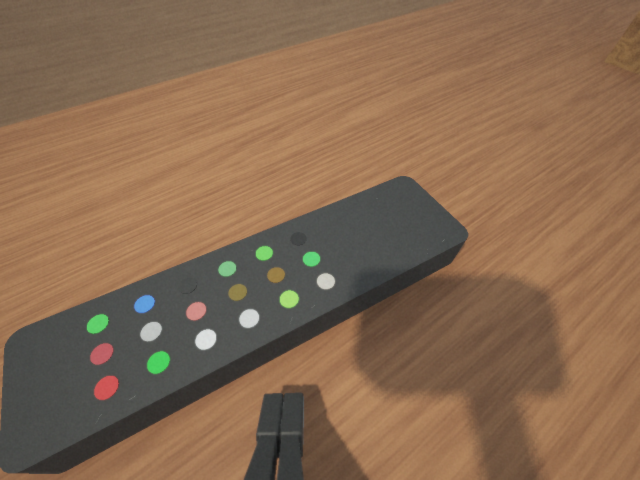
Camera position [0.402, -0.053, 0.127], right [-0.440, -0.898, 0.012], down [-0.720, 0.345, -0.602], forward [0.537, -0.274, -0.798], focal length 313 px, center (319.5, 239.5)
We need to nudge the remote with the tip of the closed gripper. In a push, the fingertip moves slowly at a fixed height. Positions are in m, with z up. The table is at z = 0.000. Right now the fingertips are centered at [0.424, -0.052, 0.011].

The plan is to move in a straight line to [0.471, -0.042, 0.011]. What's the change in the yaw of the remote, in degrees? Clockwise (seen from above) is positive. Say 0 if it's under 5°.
21
